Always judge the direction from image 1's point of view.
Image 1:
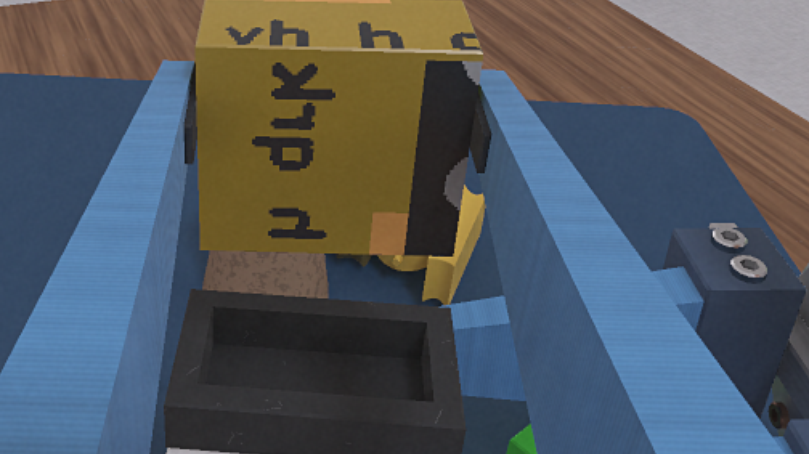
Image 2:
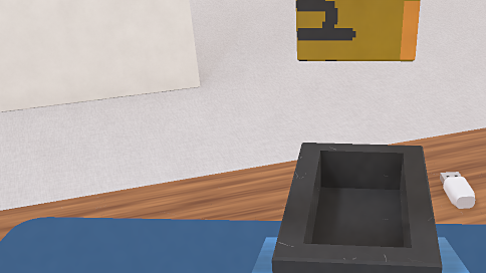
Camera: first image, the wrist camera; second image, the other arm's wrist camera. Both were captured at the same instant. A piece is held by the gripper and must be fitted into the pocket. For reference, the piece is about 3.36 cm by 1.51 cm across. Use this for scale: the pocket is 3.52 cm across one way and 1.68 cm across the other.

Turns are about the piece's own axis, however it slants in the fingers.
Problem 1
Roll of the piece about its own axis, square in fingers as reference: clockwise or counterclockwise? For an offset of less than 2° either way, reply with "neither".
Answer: neither

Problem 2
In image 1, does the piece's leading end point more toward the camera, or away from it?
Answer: away
